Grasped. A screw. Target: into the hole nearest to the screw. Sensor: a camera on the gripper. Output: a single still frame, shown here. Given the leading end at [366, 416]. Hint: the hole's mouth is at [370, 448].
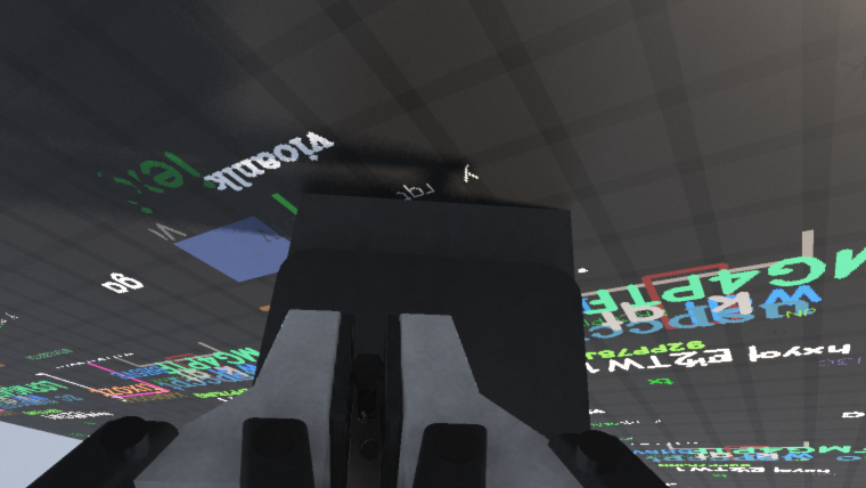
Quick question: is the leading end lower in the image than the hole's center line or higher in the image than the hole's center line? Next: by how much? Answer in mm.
5.3 mm higher

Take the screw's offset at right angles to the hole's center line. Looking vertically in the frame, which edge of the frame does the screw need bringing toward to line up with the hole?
The bottom edge

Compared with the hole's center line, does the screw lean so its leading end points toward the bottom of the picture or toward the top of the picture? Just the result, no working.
down

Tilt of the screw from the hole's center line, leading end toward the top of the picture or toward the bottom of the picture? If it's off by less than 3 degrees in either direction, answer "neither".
down

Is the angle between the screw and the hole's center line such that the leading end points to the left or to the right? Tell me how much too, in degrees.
5 degrees left

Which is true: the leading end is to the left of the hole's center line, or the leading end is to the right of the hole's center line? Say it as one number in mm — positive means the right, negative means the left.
-0.8

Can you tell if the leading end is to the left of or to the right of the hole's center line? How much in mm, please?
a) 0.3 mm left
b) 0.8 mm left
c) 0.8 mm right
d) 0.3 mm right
b

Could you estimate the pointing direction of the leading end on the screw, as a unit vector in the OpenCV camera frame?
[-0.05, 0.57, 0.82]

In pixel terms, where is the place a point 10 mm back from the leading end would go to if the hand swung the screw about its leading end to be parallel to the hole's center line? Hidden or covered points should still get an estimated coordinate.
[362, 400]

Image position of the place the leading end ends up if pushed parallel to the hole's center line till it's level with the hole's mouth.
[366, 416]

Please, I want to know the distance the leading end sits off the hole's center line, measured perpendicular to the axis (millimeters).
5.4
